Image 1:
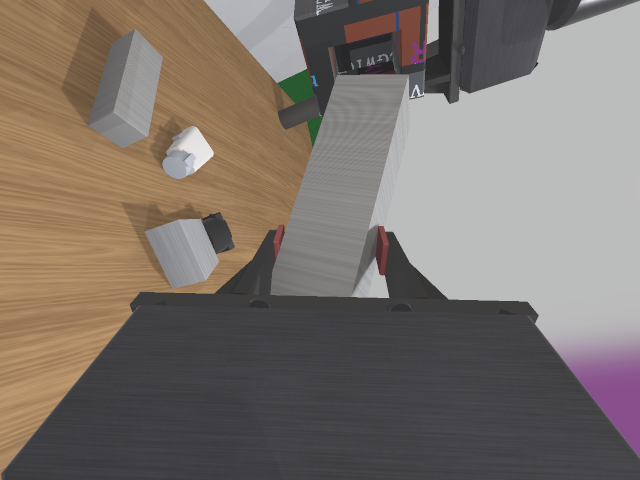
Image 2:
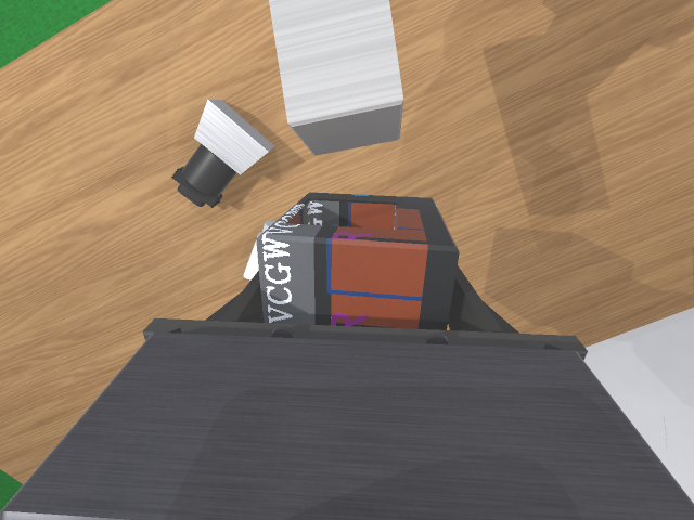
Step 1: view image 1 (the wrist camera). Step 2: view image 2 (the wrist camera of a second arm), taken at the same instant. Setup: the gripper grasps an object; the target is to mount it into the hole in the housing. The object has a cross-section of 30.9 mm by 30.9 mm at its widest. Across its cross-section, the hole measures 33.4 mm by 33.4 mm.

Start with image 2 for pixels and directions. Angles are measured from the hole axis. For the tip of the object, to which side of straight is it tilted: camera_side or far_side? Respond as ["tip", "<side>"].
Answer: ["tip", "camera_side"]
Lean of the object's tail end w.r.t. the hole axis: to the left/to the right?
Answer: Left
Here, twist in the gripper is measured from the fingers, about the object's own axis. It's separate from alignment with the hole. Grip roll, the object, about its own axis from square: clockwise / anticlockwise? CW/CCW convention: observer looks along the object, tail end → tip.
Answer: Anticlockwise
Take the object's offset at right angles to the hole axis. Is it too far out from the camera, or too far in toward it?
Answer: Too far in toward the camera, 2.1 mm.
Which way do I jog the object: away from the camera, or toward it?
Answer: away
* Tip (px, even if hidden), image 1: [376, 100]
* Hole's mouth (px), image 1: [367, 73]
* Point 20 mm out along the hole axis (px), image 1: [371, 96]
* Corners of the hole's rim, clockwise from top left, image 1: [329, 48], [400, 30], [401, 95], [341, 108]
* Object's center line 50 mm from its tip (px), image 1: [349, 195]
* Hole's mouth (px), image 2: [346, 211]
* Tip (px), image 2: [351, 134]
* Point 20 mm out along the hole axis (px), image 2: [348, 150]
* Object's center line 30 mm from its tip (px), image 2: [336, 36]
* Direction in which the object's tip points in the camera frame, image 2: [0.15, 0.99, 0.02]
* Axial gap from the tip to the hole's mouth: 25.0 mm
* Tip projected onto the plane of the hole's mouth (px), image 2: [349, 213]
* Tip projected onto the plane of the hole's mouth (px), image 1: [371, 70]
